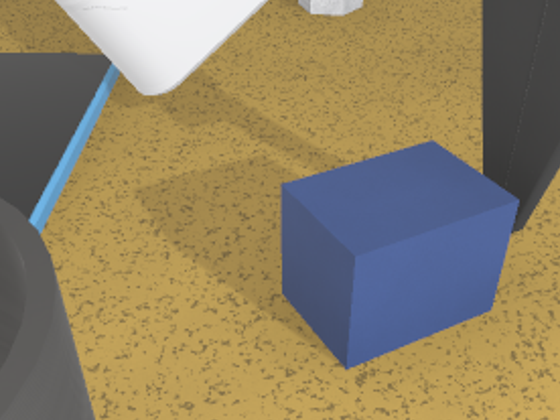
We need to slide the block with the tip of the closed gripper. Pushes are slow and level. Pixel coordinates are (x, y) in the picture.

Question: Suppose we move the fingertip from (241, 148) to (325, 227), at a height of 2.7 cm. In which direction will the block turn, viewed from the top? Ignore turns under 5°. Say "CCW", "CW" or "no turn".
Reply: CCW
